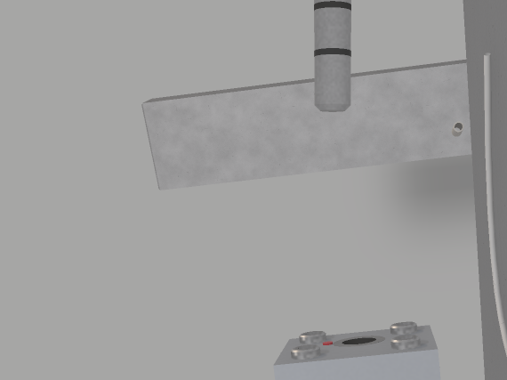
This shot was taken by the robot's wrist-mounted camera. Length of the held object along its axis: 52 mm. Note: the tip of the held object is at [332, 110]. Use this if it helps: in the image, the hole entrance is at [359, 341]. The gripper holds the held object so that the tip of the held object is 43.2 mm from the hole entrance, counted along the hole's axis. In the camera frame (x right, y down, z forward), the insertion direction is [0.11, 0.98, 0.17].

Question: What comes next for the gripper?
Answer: Tilt the held object's back end 6 degrees left, pivoting on its tip. Shift the held object 11 mm away from the camera. Then push it straight in.
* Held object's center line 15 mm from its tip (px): [332, 20]
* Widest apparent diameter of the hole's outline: 34 px
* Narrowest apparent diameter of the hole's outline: 6 px
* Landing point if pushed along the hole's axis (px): [358, 351]
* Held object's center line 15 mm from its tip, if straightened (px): [322, 21]
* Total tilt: 6 degrees
